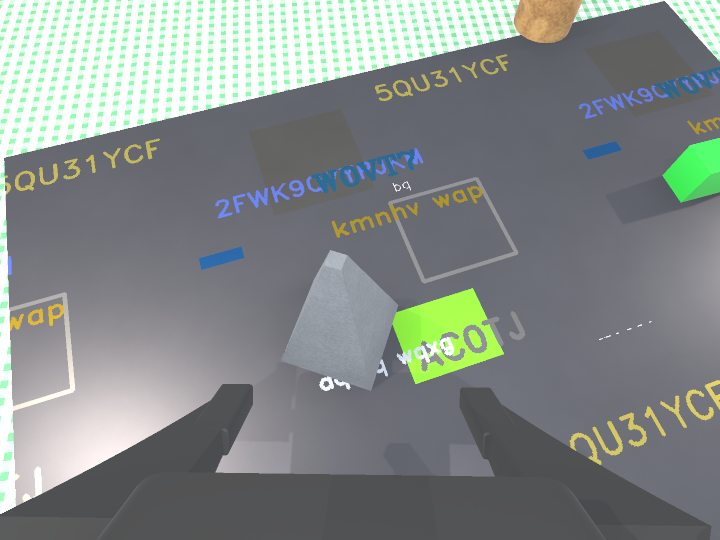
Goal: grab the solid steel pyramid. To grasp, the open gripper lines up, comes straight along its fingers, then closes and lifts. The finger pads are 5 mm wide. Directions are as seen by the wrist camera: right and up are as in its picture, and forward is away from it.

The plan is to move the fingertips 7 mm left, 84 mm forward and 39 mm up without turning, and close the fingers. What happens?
It slips out of the fingers as they lift.

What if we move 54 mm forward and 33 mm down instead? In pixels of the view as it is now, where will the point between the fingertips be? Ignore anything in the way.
(357, 439)

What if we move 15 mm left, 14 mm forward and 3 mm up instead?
(314, 378)

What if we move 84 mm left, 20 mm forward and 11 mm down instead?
(133, 412)

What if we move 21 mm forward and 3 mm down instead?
(356, 391)

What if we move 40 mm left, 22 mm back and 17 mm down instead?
(220, 474)

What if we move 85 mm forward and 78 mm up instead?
(357, 200)

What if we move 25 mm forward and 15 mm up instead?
(356, 341)
